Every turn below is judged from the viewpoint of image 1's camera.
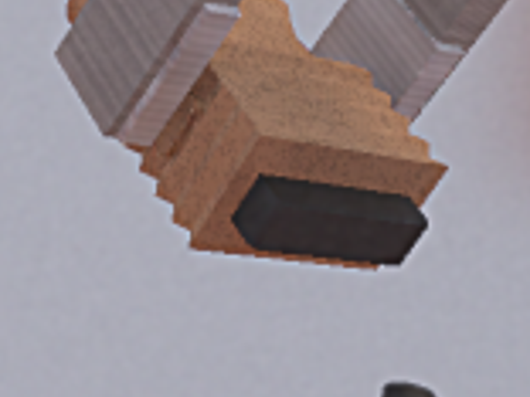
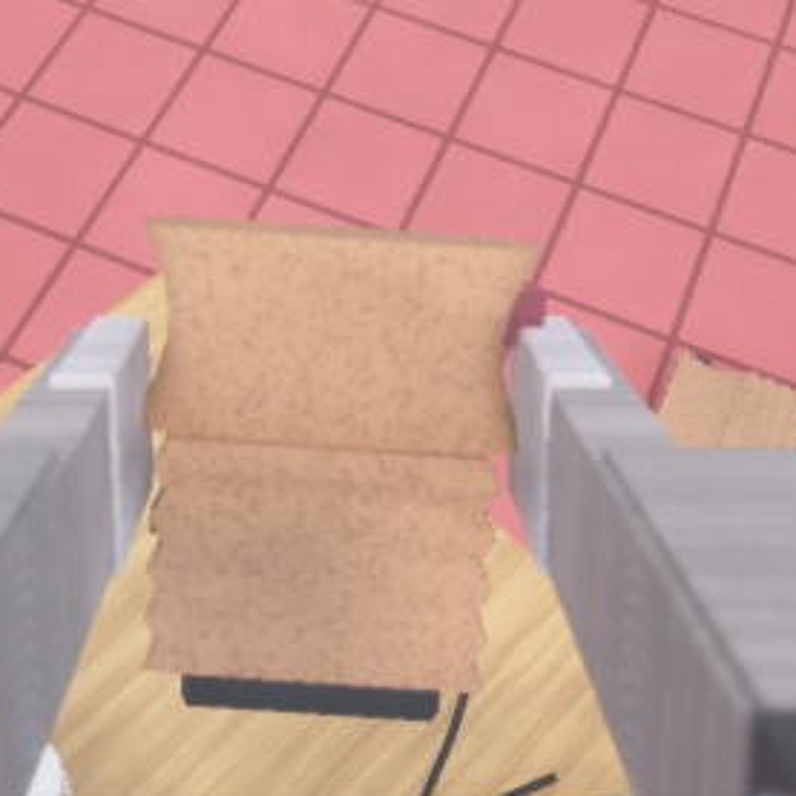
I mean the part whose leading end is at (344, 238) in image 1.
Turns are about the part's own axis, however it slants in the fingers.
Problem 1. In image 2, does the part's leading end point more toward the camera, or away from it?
away
